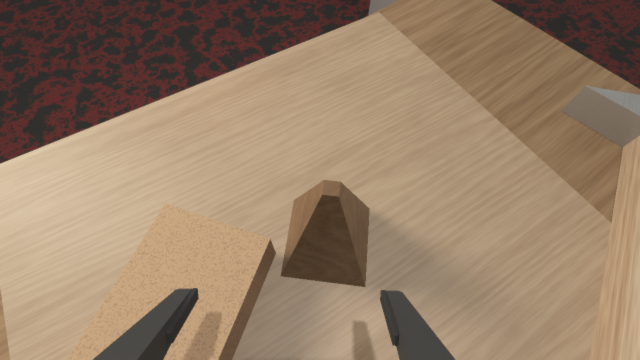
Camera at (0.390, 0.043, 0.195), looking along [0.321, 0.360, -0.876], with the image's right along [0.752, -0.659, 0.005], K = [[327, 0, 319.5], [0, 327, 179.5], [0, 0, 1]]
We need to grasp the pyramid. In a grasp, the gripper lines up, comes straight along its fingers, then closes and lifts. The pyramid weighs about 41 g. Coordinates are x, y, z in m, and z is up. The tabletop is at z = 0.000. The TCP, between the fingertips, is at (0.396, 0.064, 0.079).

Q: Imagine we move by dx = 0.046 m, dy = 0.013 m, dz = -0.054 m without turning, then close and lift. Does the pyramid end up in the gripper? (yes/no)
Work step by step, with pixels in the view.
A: Open fingertips: (291, 232) and (404, 234)
Their height above the table: 0.025 m
Way in: clear.
The fingers overlap it by 0.017 m from their tips.
Width at the pads: 0.035 m
Once gripped, the pads press on it about 15° from head-on.
Weight: about 41 g
Center of mass: (328, 229)
The pads can hold that.
Answer: yes
